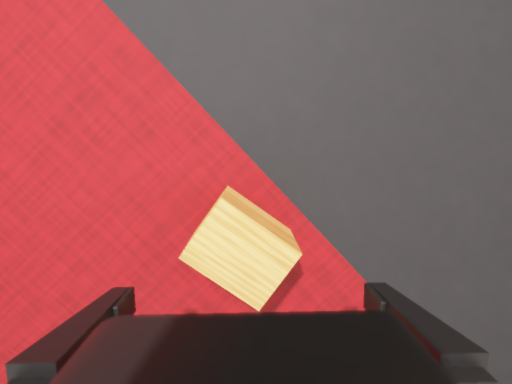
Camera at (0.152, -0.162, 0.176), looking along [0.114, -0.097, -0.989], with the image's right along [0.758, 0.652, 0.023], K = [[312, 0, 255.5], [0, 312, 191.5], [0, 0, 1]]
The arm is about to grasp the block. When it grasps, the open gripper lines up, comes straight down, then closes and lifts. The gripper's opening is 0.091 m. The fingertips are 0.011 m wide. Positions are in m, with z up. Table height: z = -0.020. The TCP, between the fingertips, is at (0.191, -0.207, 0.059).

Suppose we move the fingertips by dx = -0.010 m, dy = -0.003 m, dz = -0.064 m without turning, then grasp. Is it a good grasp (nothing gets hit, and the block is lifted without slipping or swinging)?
Yes.

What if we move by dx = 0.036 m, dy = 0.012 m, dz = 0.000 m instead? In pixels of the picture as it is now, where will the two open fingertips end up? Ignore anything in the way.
(224, 331) and (446, 326)
